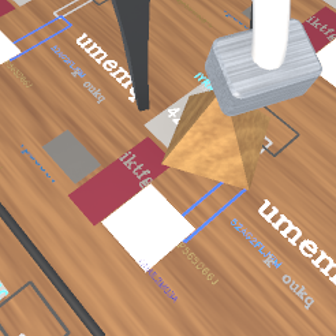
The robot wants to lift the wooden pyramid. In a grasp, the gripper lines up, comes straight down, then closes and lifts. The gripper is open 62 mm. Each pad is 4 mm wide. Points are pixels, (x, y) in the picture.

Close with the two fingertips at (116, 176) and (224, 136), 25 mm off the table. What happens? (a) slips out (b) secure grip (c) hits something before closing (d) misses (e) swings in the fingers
c
